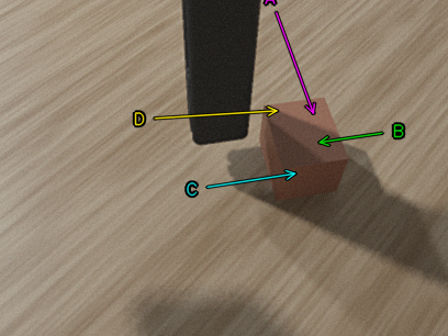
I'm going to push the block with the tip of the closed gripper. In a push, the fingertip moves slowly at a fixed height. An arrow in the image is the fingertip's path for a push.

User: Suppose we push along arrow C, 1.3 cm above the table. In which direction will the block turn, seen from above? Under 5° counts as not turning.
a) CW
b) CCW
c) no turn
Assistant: b
